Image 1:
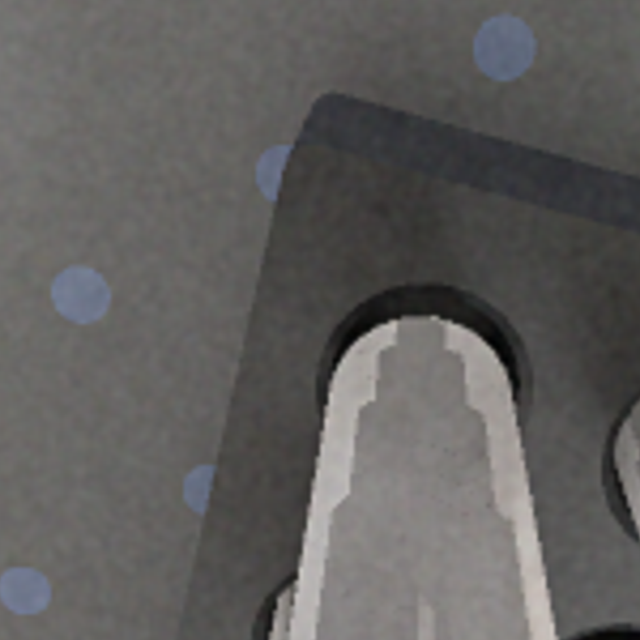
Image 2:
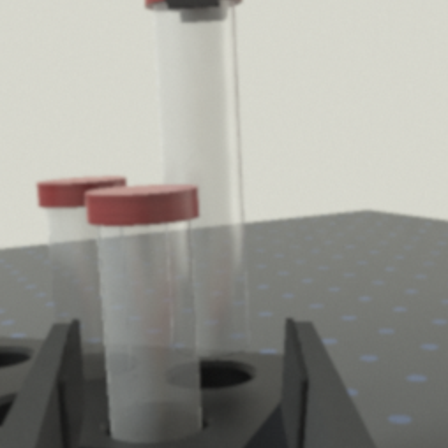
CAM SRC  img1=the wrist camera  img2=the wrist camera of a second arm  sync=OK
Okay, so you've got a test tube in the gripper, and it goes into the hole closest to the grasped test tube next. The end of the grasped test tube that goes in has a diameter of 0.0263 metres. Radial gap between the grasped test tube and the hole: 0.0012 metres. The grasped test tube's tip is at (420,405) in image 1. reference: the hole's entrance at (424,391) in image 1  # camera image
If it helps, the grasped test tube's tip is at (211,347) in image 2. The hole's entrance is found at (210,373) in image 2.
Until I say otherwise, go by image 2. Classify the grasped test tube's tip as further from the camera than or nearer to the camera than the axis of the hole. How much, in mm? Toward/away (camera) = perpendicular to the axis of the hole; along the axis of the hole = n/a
1 mm further
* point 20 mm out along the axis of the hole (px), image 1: (425,435)
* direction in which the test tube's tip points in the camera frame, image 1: [-0.01, -0.42, 0.91]
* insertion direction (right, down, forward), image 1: [-0.01, -0.42, 0.91]
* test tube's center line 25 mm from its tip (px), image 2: (207,276)
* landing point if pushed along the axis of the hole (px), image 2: (212,373)
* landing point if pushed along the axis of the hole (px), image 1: (420,386)

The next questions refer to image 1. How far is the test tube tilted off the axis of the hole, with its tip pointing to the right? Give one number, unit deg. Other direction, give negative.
0
